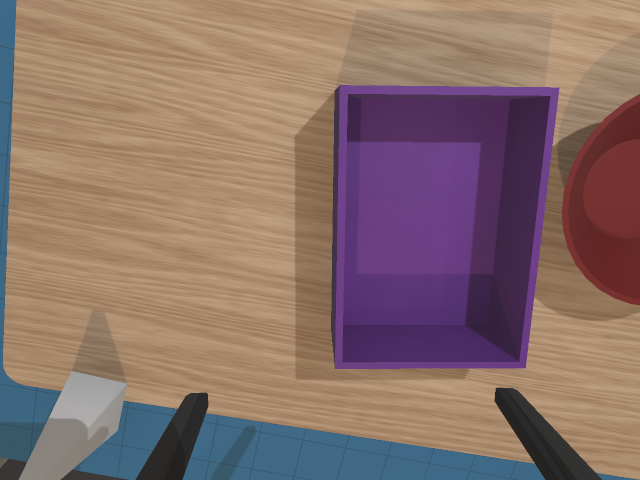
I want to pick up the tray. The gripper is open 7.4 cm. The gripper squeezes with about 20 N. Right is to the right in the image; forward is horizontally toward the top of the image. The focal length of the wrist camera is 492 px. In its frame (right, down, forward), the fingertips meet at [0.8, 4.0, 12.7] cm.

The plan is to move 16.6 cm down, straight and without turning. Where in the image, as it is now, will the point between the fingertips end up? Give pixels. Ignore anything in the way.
[328, 240]

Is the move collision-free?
Yes.
